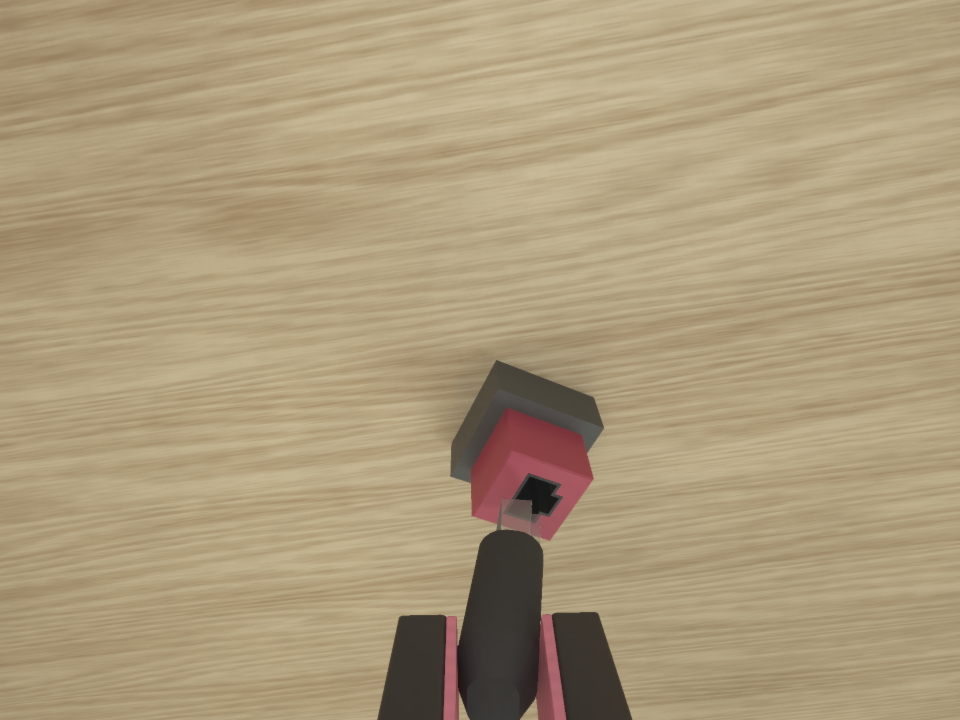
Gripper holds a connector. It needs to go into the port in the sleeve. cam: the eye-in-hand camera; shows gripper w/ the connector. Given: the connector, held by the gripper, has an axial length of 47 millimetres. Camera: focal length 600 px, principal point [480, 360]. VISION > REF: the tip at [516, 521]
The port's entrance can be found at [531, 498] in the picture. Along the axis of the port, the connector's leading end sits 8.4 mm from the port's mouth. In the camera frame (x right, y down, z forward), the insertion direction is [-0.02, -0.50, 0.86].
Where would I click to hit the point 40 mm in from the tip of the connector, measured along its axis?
[497, 666]

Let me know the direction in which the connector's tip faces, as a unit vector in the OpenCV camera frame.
[0.13, -0.32, 0.94]

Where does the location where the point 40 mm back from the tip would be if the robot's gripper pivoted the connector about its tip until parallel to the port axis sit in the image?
[533, 700]

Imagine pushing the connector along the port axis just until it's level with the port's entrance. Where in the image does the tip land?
[513, 495]

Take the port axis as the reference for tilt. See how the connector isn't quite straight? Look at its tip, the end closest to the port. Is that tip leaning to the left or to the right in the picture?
Right

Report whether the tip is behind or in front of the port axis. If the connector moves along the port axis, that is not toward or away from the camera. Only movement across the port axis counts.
in front

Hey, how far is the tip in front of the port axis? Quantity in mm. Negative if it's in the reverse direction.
2

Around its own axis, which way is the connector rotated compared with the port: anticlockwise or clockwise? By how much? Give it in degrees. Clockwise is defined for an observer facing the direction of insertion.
anticlockwise, 24.4°

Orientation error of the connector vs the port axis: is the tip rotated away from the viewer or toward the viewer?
away

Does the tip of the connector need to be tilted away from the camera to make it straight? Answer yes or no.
no
